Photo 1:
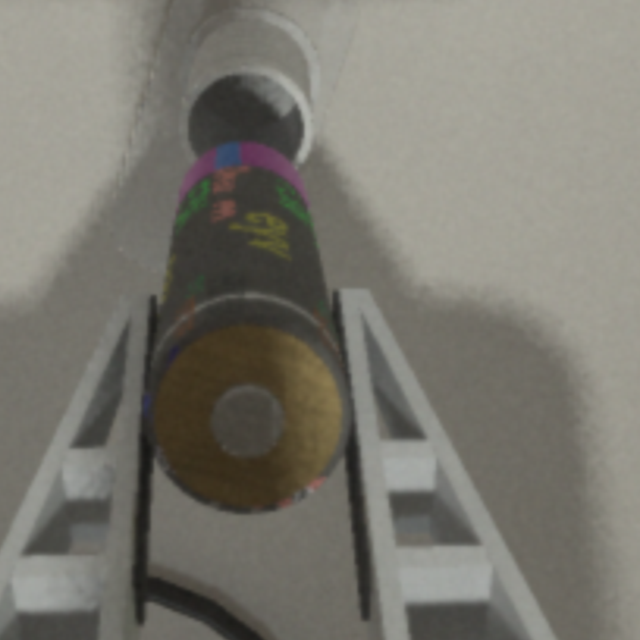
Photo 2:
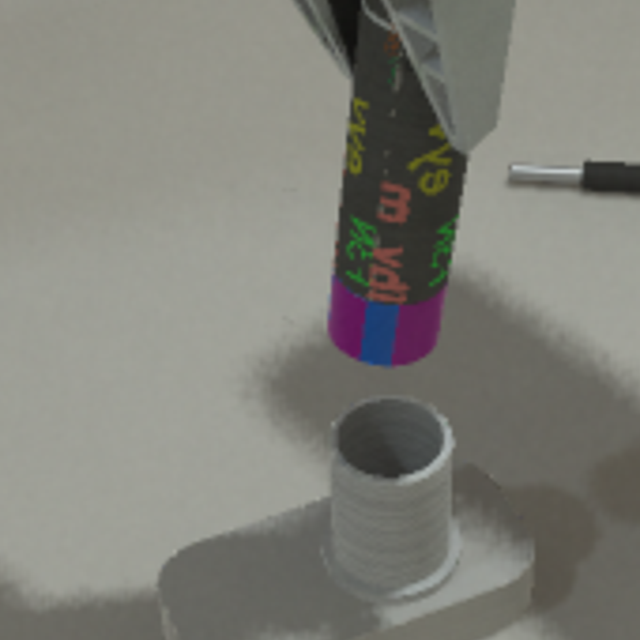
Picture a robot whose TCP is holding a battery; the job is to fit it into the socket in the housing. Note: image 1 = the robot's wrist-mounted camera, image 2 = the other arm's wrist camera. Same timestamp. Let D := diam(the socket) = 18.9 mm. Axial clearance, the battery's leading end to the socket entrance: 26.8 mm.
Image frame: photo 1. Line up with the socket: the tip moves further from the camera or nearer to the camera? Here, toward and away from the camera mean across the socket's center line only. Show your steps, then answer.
Photo 1: tip at (242, 205), socket at (245, 129)
Photo 2: tip at (382, 331), socket at (390, 437)
Let g be the gap along the axis, d the offset away from photo 1's camera, and s the offset to the right in photo 1
s ≈ 0.4 mm
In photo 1 it looks 10.6 mm out along the axis: 0.34 g + 0.94 d = 10.6
In photo 2 it looks 17.4 mm out along the axis: 0.69 g - 0.44 d - 0.58 s = 17.4
Solving: g = 26.6 mm, d = 1.7 mm
Final answer: Nearer

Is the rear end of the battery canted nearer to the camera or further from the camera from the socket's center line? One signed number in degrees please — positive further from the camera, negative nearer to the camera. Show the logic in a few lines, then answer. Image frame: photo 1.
If it were straight, the battery would be seen about 23° from end-on
It's seen about 16° from end-on
Its rear end leans 23 - 16 = 7° nearer to the camera, so its tip points further from the camera
Final answer: -7
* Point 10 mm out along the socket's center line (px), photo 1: (243, 151)
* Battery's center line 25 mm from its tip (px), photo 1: (244, 264)
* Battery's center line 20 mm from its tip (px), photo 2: (395, 233)
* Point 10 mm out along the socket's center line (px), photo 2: (389, 397)
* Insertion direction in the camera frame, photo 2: [0.06, 0.71, 0.70]
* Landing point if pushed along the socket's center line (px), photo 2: (384, 443)
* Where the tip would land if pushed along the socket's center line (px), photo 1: (247, 139)

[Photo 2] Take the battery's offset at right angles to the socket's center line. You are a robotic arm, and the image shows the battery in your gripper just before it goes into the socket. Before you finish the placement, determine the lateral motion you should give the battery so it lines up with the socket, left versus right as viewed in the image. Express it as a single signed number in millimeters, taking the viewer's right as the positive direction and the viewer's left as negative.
+1.1 mm

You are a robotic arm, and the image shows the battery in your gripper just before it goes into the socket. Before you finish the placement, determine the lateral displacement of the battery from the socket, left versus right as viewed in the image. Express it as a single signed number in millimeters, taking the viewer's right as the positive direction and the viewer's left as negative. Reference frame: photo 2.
-1.1 mm
